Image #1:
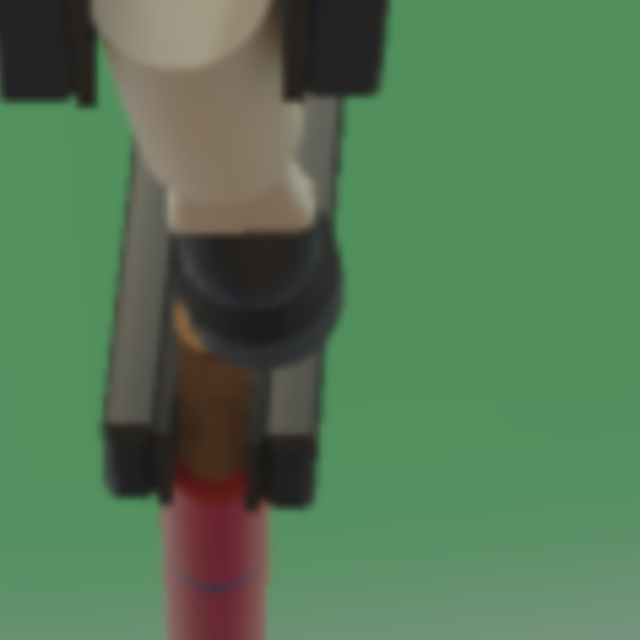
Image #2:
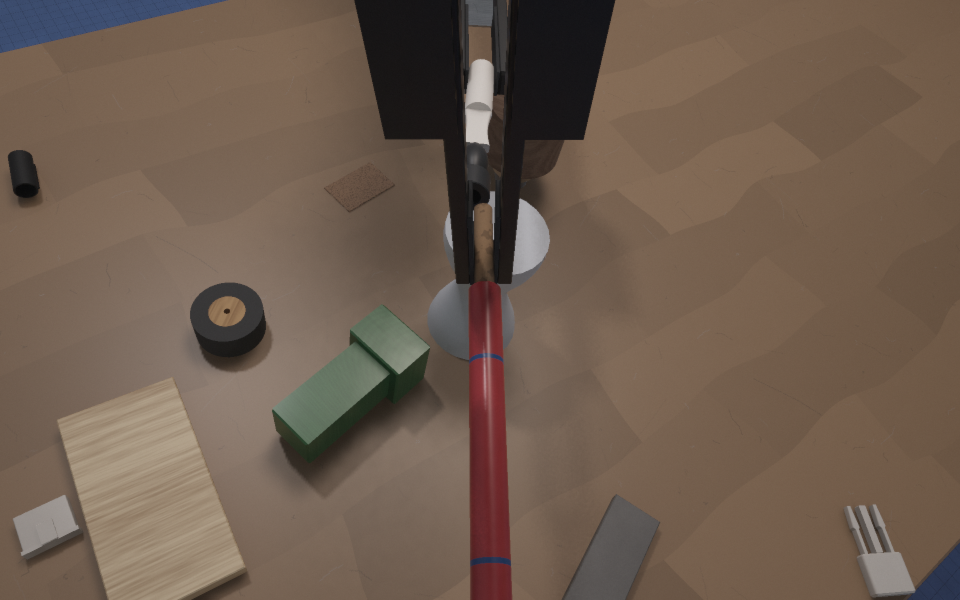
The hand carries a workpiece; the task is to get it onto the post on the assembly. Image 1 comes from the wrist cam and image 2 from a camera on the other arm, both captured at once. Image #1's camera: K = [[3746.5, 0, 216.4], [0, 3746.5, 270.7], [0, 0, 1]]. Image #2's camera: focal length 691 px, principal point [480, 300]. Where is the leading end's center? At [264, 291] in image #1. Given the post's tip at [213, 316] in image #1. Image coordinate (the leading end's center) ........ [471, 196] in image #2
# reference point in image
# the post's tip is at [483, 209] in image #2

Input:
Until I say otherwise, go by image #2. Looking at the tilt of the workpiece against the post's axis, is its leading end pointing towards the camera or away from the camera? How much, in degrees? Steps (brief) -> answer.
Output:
Leading end at [471, 196]
50 mm back along its center line: [478, 108]
If it were straight, that would be at [470, 90]
The difference has a component of 17.2 px away from the camera
At about 2.2 px/mm, that's 17.2 / 2.2 = 7.8 mm
Its rear end leans asin(7.8 / 50) = 9° that way, so its leading end points towards the camera
Answer: 9° towards
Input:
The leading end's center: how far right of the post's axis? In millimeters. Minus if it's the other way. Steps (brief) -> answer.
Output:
Leading end at [471, 196], post at [483, 209]
Gap along the axis ≈ 4.9 mm
Pushed straight on, it lands at [471, 208]
Its miss has a component of 11.8 px left
Scale that way ≈ 3.21 px/mm
Offset = 11.8 / 3.21 = 3.7 mm
Answer: -3.7
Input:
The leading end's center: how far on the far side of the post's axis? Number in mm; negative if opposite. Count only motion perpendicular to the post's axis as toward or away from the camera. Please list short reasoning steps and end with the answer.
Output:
Image #2: leading end at [471, 196], post at [483, 209]
Image #1: leading end at [264, 291], post at [213, 316]
Let g be the gap along the axis, d the offset away from image #2's camera, and s the offset to the right in image #2
s ≈ -3.7 mm
In image #2 it looks 4.0 mm out along the axis: 0.76 g - 0.65 d - 0.01 s = 4.0
In image #1 it looks 1.8 mm out along the axis: 0.36 g - 0.93 d + 0.08 s = 1.8
Solving: g = 4.9 mm, d = -0.4 mm
Answer: -0.4
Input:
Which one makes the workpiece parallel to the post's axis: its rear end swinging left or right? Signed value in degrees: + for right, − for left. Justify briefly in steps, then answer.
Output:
Leading end at [471, 196]
50 mm back along its center line: [478, 108]
If it were straight, that would be at [470, 90]
The difference has a component of 8.0 px right
At about 2.79 px/mm, that's 8.0 / 2.79 = 2.9 mm
Its rear end leans asin(2.9 / 50) = 3° that way, so its leading end points left
Answer: -3
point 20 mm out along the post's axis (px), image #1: [213, 212]
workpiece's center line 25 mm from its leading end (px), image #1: [241, 209]
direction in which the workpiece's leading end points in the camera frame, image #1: [0.07, 0.22, 0.97]
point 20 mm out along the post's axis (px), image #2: [482, 162]
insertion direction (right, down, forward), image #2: [0.01, 0.84, -0.55]
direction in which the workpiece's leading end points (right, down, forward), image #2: [-0.05, 0.74, -0.67]
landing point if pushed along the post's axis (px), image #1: [263, 315]
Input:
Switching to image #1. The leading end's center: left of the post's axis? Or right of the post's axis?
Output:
right
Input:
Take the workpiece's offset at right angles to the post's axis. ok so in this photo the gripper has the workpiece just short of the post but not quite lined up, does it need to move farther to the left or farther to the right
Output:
farther to the left
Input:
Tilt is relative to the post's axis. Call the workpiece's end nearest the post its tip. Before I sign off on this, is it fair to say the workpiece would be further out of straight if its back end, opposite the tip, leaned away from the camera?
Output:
No
